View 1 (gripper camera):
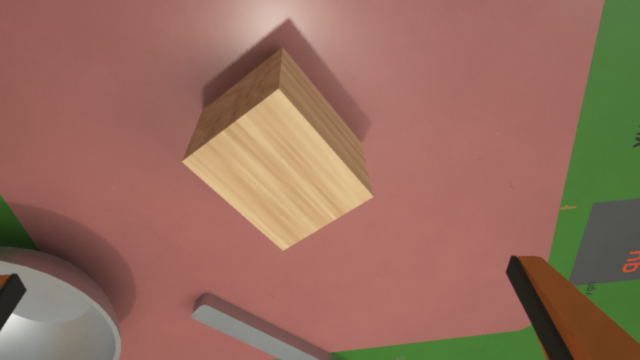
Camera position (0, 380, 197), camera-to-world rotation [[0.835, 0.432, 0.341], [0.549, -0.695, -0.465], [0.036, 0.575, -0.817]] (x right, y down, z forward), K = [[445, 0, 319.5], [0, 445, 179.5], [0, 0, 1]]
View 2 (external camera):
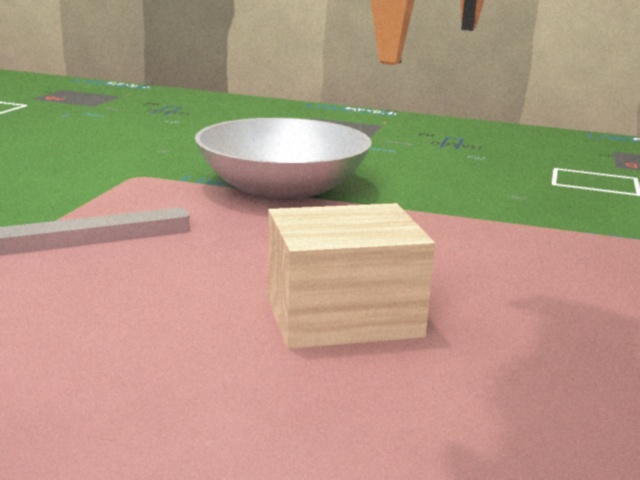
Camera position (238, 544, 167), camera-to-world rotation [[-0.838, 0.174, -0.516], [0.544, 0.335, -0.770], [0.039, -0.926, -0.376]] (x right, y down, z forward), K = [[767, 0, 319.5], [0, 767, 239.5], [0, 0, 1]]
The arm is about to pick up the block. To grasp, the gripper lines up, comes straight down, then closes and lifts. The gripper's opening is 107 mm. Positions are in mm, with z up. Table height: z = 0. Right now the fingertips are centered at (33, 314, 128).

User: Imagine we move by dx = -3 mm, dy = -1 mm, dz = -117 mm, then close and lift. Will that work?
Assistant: No.
